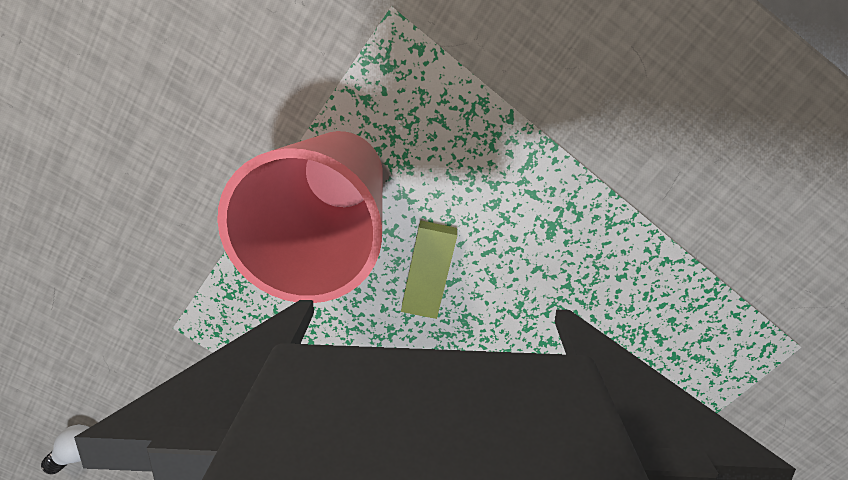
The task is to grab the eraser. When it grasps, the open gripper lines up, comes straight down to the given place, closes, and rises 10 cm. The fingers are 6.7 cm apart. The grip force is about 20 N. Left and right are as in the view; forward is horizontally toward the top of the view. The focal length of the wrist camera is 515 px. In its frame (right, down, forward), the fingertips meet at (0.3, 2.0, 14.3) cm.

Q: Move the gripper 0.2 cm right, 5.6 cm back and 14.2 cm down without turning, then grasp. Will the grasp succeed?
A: Yes.

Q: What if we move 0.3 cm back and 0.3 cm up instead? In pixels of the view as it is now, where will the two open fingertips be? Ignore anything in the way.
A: (312, 322) and (556, 331)

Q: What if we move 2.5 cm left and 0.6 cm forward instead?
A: (221, 283) and (465, 292)
